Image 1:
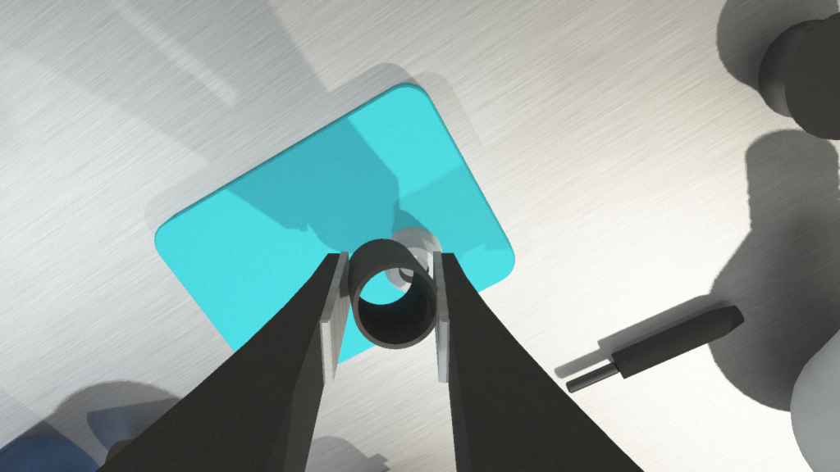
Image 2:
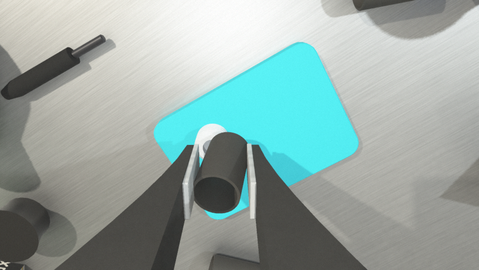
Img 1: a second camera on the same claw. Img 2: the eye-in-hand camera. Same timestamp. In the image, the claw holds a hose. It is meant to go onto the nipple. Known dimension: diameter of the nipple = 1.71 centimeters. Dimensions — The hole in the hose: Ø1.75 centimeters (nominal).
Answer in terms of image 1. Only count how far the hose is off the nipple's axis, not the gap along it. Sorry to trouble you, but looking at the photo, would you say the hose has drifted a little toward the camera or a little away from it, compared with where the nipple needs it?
away
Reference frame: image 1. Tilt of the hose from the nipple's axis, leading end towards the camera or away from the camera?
away
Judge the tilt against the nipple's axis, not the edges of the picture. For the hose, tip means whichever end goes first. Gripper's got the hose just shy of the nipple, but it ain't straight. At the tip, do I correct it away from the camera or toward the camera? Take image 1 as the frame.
Toward
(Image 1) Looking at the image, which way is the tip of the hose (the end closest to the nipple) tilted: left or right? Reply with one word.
left
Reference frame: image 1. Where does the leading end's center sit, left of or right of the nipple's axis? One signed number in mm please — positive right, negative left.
-8.8
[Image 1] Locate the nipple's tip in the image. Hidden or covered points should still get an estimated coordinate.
(413, 269)
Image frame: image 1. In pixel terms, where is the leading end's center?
(382, 273)
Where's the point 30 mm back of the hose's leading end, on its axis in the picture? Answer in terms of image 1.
(395, 302)
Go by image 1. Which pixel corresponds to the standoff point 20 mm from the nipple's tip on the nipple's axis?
(414, 301)
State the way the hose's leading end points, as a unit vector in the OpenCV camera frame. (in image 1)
[-0.16, -0.16, 0.97]
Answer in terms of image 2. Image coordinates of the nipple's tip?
(211, 148)
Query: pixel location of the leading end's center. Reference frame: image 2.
(229, 149)
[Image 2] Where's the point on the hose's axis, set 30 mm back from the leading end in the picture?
(217, 189)
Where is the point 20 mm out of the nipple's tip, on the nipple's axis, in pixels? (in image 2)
(208, 165)
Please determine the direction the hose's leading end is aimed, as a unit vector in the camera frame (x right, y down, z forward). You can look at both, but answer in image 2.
[0.14, -0.50, 0.86]
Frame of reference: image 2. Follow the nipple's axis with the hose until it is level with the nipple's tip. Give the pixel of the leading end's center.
(229, 147)
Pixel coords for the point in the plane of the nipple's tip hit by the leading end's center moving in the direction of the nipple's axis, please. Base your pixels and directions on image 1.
(382, 270)
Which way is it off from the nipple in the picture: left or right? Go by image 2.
Right
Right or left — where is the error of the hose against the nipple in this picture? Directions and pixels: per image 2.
Right
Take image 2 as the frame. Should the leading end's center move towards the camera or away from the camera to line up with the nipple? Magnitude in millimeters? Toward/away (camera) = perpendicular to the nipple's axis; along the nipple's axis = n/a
away, 1.2 mm
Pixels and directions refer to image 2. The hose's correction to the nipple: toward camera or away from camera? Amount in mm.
Away from camera, 1.2 mm.
